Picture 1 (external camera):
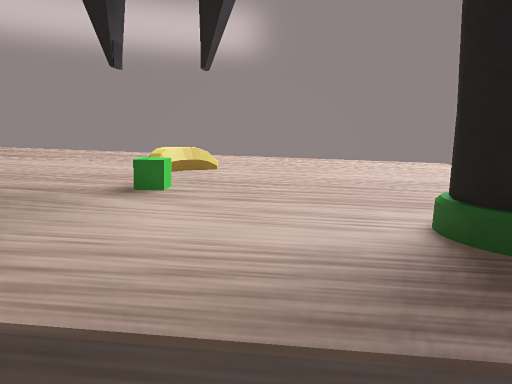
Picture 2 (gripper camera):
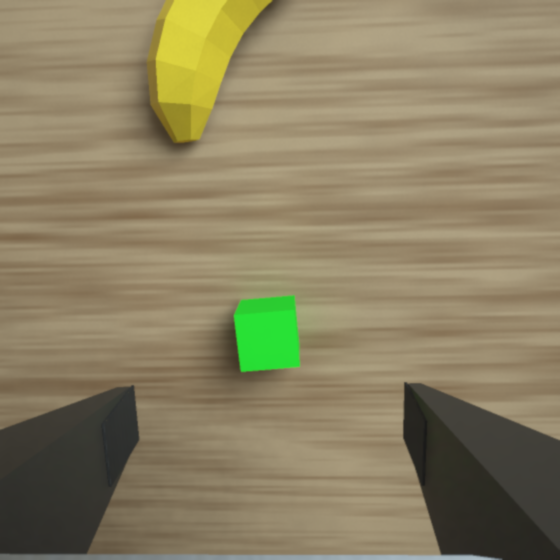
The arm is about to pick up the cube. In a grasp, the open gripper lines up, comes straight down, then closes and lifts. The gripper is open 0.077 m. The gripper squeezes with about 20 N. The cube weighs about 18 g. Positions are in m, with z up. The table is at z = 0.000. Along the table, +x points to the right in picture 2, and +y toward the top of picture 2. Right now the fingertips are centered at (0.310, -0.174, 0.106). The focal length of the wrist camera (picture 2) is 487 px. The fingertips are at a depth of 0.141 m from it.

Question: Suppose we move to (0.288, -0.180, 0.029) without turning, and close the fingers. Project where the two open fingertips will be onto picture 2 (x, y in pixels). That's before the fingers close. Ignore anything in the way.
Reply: (145, 342) and (316, 339)

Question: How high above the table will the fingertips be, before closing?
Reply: 0.029 m

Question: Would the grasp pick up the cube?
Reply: No
